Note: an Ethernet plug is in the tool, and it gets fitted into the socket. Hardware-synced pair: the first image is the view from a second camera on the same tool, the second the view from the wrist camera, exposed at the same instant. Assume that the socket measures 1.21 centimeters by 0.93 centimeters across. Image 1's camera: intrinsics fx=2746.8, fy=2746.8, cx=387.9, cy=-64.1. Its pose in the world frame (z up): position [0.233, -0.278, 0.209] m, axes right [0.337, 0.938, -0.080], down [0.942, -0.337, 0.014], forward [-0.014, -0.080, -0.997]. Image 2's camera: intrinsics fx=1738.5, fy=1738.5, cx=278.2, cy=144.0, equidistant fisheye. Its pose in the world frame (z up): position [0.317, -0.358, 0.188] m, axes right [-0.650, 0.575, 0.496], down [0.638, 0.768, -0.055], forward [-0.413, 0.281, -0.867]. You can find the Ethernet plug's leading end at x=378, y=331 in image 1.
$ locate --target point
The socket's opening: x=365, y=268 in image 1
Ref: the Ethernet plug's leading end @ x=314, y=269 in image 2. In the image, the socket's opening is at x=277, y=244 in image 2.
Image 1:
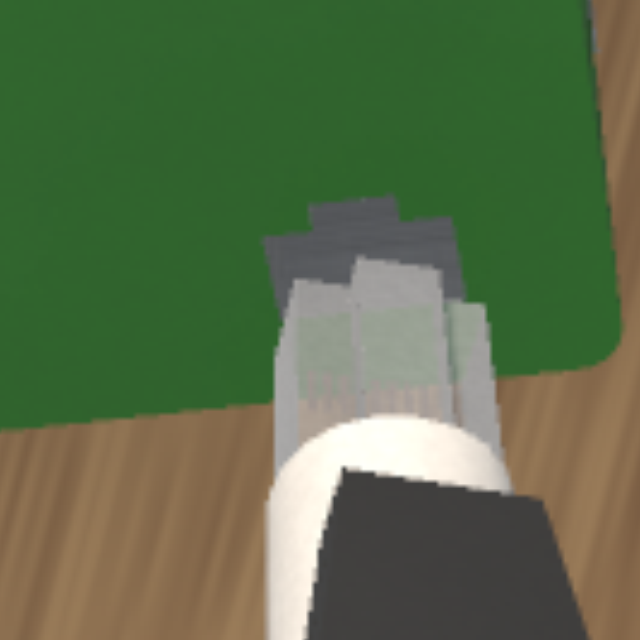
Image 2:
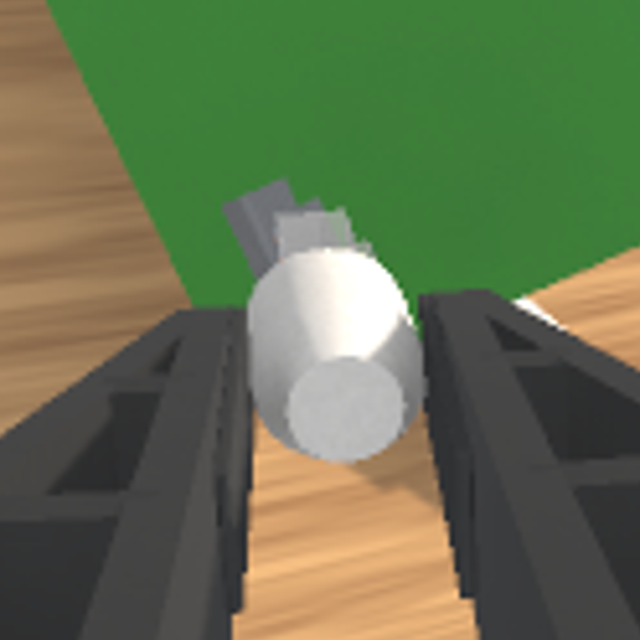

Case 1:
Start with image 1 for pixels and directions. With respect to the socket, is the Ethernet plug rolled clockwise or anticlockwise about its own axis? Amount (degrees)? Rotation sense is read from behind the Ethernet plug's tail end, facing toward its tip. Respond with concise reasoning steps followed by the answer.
Across its tip, its midline runs from x=283, y=318 to x=472, y=344
Matched to the socket, that would run from x=283, y=345 to x=474, y=318
So it's rolled about 21° clockwise
=> clockwise, 21°
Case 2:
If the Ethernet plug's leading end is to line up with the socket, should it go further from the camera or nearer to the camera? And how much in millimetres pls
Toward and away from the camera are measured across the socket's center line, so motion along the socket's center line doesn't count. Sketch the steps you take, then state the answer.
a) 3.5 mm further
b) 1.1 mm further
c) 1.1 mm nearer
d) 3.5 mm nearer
Image 1: tip at x=378, y=331, socket at x=365, y=268
Image 2: tip at x=314, y=269, socket at x=277, y=244
Let g be the gap along the axis, d the offset away from image 1's camera, and s the offset to the right in image 1
s ≈ 0.9 mm
In image 1 it looks 3.7 mm out along the axis: 0.66 g + 0.75 d = 3.7
In image 2 it looks 3.6 mm across the axis (right is positive): -0.95 d + 0.31 s = 3.6
Solving: g = 9.6 mm, d = -3.5 mm
=> a
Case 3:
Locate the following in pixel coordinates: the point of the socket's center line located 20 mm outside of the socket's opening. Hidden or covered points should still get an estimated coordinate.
x=362, y=498
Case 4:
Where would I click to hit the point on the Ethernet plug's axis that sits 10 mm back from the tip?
x=385, y=444
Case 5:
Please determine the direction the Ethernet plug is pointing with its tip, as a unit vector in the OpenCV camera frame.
[-0.04, -0.52, 0.85]
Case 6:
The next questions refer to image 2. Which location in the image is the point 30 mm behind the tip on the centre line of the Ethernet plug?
x=339, y=382
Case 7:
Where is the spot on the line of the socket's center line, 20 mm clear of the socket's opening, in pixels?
x=275, y=301
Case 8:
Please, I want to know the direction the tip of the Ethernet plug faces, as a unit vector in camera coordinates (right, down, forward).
[-0.05, -0.23, 0.97]
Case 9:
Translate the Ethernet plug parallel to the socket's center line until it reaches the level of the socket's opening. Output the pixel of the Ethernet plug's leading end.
x=313, y=243
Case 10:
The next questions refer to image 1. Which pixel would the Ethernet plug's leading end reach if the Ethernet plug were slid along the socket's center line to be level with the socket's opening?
x=379, y=226
